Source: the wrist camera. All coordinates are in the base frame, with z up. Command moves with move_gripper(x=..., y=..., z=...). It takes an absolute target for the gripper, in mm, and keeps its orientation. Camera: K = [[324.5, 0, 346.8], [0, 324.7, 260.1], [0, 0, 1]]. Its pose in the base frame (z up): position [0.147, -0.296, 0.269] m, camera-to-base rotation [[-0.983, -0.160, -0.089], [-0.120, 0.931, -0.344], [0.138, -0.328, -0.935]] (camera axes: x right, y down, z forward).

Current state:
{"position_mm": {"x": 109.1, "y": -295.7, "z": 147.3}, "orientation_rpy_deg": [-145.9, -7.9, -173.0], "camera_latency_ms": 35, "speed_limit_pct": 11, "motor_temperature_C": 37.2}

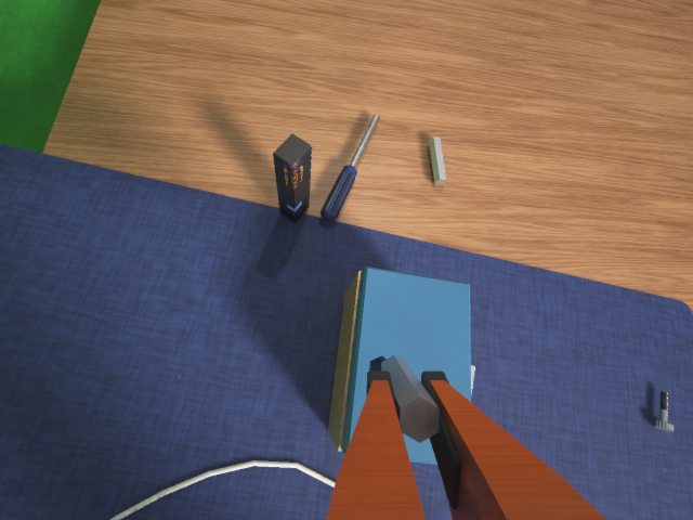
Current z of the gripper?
147.3 mm
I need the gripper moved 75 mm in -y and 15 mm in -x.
move_gripper(x=94.1, y=-370.7, z=147.3)
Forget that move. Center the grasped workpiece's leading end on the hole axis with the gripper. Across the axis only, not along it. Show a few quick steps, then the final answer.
Now at {"x": 109.1, "y": -295.7, "z": 147.3}
Move by {"x": -2.7, "y": -0.8, "z": 0.0}
x: 109.1 - 2.7 = 106.4
y: -295.7 - 0.8 = -296.5
z: 147.3 + 0.0 = 147.3
=> move_gripper(x=106.4, y=-296.5, z=147.3)
